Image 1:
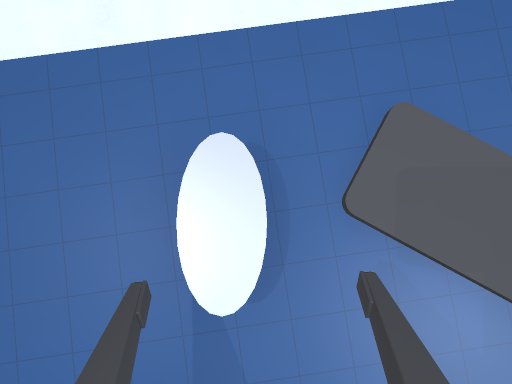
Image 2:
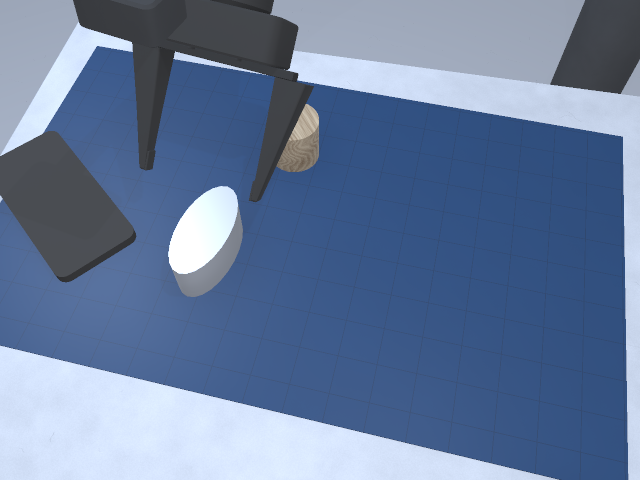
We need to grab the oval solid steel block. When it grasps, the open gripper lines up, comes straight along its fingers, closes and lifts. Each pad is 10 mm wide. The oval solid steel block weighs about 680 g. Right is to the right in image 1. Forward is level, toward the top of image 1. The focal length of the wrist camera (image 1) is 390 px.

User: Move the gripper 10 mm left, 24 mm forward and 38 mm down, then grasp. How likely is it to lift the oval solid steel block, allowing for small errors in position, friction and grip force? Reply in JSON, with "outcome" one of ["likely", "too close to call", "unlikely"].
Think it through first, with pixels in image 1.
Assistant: Open fingertips: [150, 227] and [314, 220]
Their height above the table: 12 mm
Way in: clear.
The fingers overlap it by 38 mm from their tips.
Width at the pads: 39 mm
Once gripped, the pads press on it head-on.
Weight: about 680 g
Center of mass: [224, 223]
The pads can hold that.
Answer: {"outcome": "likely"}

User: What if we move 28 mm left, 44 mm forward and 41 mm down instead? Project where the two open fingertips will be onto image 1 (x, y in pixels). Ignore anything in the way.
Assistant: [117, 189] and [277, 182]

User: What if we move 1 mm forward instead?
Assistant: [149, 284] and [357, 275]

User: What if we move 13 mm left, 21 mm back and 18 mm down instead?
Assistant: [128, 331] and [317, 323]
